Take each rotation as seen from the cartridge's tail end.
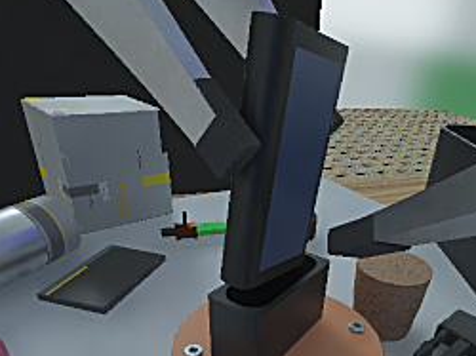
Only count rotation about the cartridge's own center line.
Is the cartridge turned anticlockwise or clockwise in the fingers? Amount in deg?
1 degree clockwise
